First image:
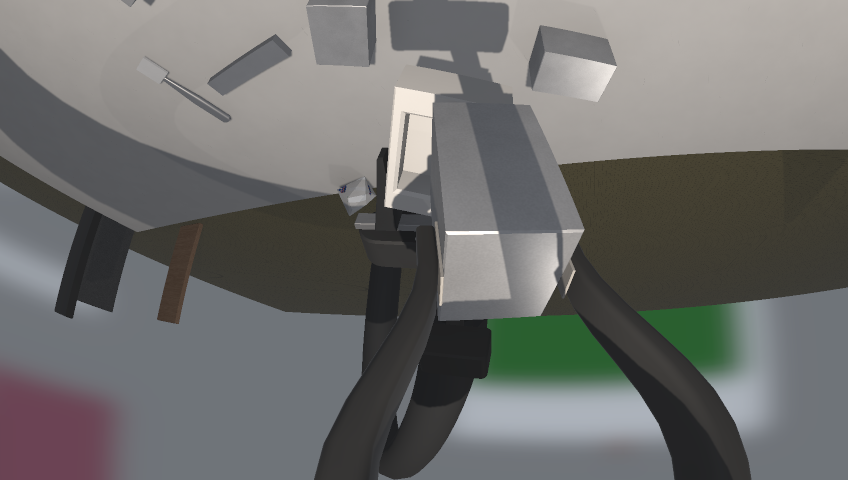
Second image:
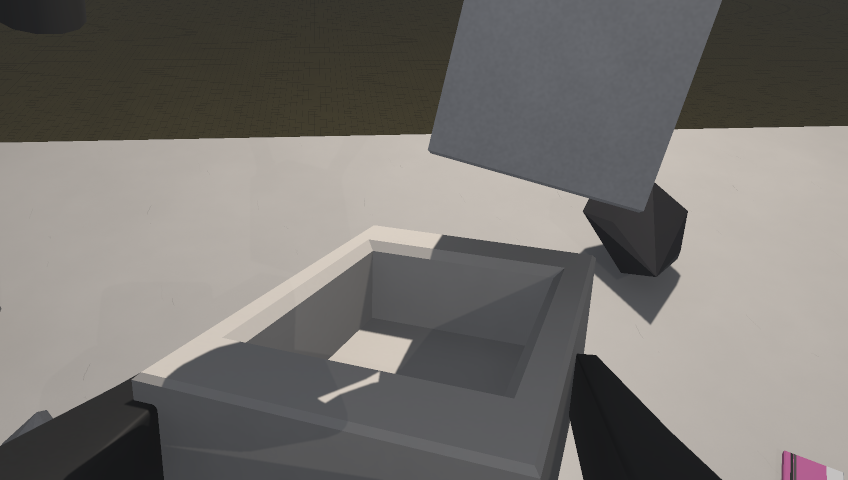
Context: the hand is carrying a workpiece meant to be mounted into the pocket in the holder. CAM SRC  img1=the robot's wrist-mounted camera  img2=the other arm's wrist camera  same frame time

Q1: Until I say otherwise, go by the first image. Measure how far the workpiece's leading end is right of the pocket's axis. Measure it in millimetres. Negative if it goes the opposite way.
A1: 16.6
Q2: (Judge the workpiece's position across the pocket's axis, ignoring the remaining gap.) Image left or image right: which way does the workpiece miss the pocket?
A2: Image right
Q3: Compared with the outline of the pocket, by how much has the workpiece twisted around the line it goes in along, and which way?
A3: Anticlockwise, 7°.
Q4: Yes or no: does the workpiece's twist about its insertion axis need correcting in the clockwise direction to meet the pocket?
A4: Yes
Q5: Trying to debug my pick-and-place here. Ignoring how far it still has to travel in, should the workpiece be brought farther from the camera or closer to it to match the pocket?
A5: Farther
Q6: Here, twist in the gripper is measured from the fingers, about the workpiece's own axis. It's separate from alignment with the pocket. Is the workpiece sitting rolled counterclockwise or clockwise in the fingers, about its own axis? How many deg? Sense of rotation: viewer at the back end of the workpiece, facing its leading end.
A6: 0 deg
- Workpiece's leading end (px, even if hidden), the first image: [476, 151]
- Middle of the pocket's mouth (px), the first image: [439, 164]
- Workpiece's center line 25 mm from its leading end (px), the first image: [484, 189]
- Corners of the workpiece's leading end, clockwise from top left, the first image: [434, 102], [528, 105], [509, 191], [431, 191]
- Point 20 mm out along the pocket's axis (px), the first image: [433, 189]
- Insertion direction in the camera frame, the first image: [0.17, -0.76, 0.63]
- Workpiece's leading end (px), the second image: [538, 159]
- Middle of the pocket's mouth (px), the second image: [421, 297]
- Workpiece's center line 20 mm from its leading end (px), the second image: [566, 66]
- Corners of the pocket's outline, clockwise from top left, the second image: [240, 334], [373, 242], [554, 269], [503, 388]
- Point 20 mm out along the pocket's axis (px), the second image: [425, 193]
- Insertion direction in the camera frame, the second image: [-0.04, 0.95, 0.30]
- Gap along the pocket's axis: 22.7 mm
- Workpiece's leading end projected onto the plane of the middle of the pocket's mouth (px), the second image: [528, 259]
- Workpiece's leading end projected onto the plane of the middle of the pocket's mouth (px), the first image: [479, 123]
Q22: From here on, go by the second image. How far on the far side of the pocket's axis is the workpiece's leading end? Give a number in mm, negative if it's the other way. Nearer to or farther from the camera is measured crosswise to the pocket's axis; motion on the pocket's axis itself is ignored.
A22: 26.2
